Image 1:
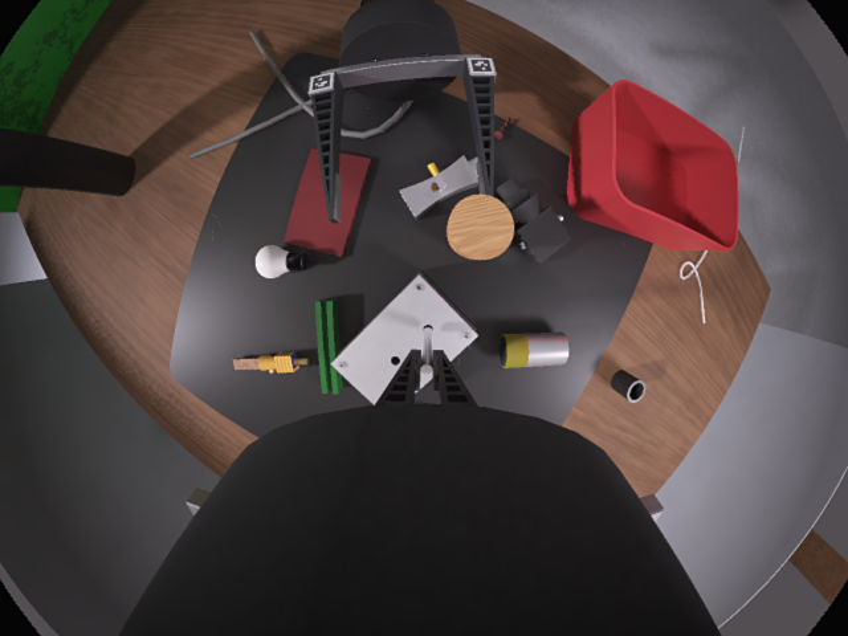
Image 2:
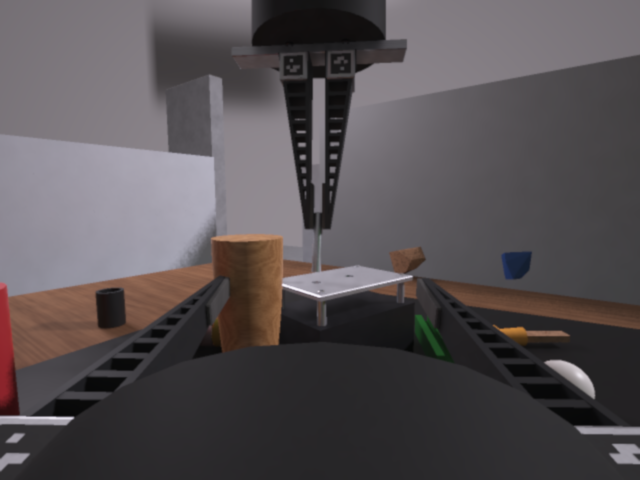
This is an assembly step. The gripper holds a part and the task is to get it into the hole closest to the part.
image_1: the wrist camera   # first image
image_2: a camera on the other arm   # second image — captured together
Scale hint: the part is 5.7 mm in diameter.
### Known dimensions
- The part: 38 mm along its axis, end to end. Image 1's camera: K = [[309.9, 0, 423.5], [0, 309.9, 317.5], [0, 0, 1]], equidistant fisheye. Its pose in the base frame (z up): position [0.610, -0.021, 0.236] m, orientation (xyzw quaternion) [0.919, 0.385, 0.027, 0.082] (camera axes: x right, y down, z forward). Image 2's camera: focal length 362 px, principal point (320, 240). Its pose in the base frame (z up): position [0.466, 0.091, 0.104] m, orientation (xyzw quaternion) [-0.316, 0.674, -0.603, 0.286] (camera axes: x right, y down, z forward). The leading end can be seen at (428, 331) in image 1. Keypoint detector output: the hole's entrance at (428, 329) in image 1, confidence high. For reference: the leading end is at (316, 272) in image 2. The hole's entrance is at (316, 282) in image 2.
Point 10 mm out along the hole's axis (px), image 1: (428, 333)
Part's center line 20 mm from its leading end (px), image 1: (427, 350)
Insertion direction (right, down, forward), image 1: [0.01, -0.17, 0.99]
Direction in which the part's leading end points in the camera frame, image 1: [0.03, -0.44, 0.90]
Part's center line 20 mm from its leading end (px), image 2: (317, 240)
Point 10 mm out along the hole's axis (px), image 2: (316, 266)
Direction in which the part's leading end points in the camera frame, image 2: [-0.04, 0.98, -0.17]
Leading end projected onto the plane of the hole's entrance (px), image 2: (316, 282)
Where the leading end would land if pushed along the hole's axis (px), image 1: (428, 329)

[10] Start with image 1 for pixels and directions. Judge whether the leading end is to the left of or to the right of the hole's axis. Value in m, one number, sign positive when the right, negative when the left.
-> 0.000

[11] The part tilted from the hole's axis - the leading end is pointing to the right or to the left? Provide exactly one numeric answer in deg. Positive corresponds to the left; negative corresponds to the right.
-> -1

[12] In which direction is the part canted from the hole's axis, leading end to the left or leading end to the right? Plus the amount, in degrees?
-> Right, 1 degree

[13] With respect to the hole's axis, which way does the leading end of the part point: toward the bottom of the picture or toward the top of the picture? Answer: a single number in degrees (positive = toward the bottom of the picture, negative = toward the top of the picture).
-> -16

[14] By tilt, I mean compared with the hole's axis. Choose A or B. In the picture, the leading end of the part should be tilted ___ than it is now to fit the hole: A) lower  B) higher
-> A

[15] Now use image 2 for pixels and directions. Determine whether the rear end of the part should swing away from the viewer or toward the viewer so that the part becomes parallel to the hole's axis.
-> Toward

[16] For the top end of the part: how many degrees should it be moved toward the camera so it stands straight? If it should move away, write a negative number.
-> +16°
